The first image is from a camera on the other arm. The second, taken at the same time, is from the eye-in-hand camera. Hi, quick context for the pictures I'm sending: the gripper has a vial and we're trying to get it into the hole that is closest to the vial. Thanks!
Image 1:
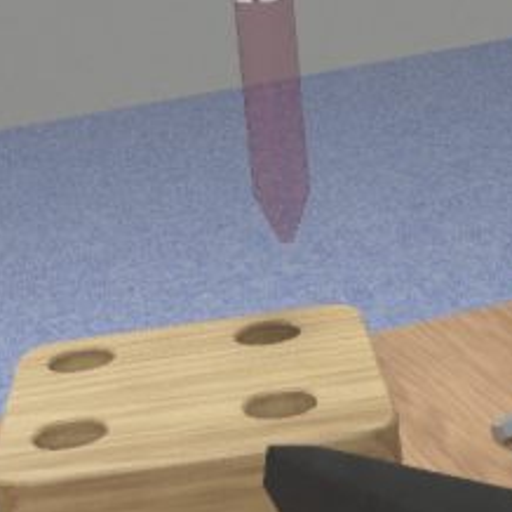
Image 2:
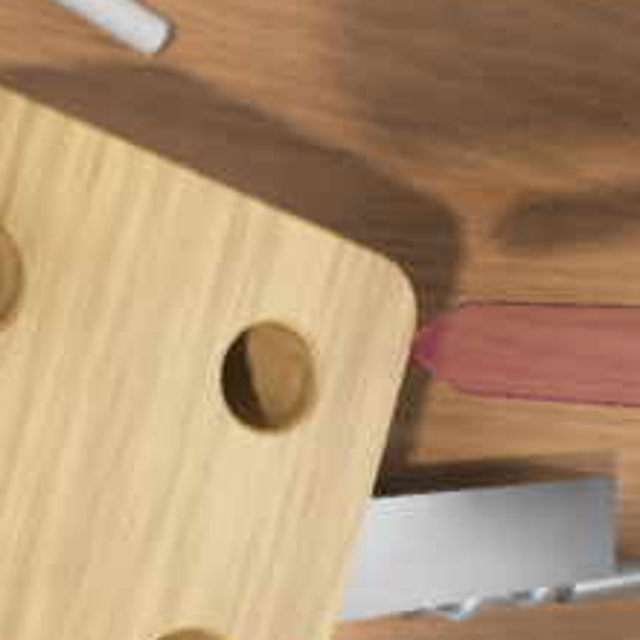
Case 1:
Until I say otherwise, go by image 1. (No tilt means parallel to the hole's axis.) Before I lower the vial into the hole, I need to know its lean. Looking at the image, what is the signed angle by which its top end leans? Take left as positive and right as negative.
-2°
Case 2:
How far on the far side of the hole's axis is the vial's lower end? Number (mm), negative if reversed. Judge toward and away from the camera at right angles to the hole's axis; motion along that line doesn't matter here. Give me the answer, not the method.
4
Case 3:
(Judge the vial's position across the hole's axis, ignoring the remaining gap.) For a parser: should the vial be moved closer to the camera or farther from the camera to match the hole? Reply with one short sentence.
It should be moved closer to the camera.
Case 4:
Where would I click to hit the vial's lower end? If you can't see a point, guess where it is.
(286, 240)
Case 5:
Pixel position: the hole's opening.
(280, 402)
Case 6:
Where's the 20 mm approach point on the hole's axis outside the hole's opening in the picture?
(266, 297)
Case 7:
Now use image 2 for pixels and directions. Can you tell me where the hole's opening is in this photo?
(272, 377)
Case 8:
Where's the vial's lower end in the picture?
(417, 345)
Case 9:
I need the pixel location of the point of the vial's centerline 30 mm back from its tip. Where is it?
(619, 355)
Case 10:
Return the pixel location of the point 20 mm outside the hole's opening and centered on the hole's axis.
(381, 390)
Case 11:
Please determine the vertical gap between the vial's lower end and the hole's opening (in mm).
29 mm
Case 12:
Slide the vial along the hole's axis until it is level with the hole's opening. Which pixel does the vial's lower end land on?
(257, 329)
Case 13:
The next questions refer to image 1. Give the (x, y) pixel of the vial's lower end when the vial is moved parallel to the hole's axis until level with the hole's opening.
(305, 391)
